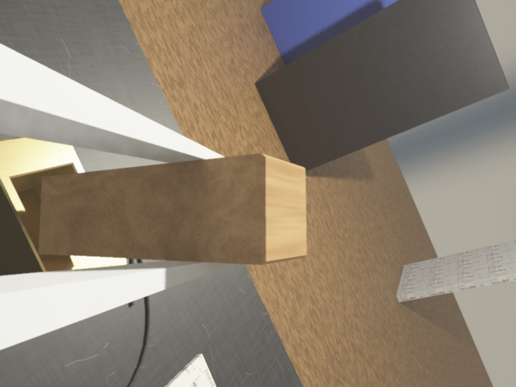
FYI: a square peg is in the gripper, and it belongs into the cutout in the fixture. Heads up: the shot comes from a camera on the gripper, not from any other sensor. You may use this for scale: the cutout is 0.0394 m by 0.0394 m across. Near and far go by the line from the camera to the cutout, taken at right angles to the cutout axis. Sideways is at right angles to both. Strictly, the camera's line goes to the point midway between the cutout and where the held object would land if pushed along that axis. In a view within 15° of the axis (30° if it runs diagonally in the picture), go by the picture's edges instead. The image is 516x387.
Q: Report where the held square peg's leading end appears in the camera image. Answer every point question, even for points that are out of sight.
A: [73, 216]
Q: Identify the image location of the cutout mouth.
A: [58, 201]
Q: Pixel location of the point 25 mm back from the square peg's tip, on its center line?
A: [104, 215]
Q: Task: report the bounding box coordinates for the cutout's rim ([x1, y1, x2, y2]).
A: [11, 163, 99, 243]
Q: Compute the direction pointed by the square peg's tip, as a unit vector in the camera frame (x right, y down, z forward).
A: [-0.87, 0.04, 0.49]
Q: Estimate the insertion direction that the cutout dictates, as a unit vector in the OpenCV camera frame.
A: [-0.80, 0.32, 0.51]
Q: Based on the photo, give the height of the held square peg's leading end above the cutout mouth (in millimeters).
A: 18.2
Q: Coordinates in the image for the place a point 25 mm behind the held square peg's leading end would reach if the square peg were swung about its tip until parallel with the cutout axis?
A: [100, 201]
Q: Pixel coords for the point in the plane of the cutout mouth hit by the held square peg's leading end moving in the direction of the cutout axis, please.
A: [55, 225]
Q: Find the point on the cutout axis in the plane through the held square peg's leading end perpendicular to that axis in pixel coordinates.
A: [76, 191]
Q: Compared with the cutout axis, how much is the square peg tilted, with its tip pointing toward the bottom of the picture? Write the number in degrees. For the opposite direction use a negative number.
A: -16
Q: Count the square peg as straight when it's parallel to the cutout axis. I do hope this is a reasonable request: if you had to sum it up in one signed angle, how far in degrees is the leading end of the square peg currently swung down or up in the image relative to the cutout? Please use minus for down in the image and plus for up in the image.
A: +16°
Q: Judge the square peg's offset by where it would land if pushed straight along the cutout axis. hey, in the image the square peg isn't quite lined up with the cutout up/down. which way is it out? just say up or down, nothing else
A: down
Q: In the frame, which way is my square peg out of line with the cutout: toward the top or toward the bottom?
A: bottom
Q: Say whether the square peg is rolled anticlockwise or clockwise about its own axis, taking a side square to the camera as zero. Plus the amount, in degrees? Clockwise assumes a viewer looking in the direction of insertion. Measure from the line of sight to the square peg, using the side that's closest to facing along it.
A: 3 degrees clockwise
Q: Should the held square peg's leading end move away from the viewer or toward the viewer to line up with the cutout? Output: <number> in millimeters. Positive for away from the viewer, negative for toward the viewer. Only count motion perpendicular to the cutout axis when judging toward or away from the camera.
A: 10.5
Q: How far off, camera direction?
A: 10.5 mm too close to the camera.
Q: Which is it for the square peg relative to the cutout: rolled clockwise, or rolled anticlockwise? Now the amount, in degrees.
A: 19 degrees clockwise
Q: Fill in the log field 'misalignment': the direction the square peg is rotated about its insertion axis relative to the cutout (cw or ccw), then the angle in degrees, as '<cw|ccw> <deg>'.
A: cw 19
